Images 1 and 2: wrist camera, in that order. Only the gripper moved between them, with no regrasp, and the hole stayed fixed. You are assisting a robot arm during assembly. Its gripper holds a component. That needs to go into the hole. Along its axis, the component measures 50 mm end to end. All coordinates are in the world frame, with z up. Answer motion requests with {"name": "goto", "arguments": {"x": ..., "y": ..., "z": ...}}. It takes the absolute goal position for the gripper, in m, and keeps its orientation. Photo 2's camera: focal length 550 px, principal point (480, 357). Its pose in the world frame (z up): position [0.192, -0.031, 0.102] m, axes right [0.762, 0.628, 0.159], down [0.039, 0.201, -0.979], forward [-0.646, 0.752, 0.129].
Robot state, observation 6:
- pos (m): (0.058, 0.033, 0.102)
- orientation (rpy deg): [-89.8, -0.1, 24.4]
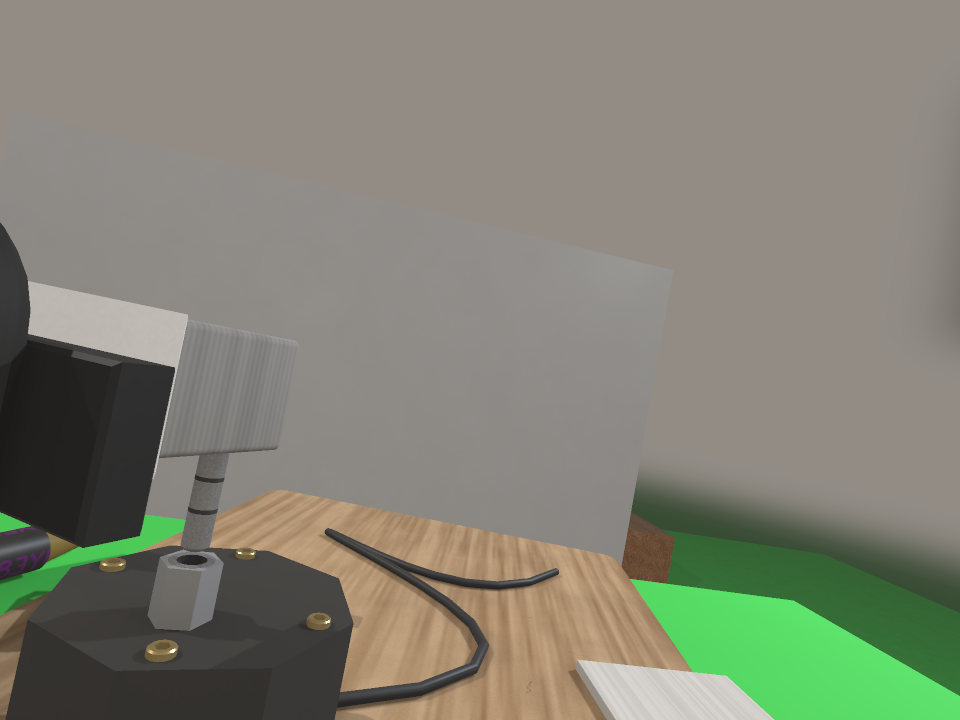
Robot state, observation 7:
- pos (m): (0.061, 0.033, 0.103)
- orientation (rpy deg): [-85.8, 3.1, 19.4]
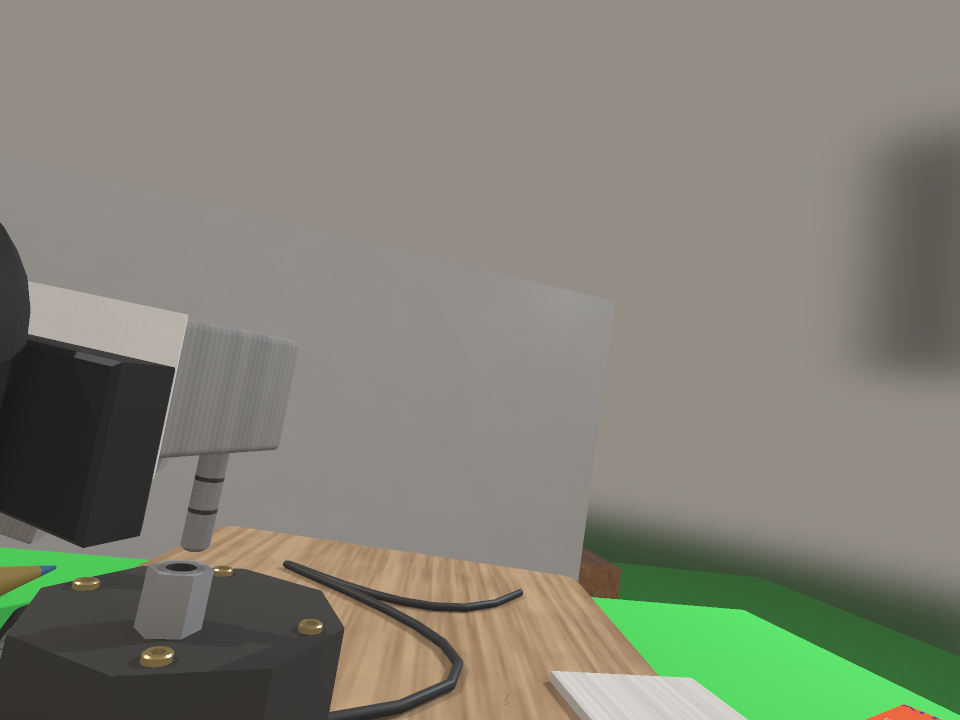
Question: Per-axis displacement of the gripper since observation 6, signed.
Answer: (0.003, 0.000, 0.001)
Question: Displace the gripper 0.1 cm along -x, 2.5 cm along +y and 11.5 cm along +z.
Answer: {"name": "goto", "arguments": {"x": 0.060, "y": 0.058, "z": 0.218}}
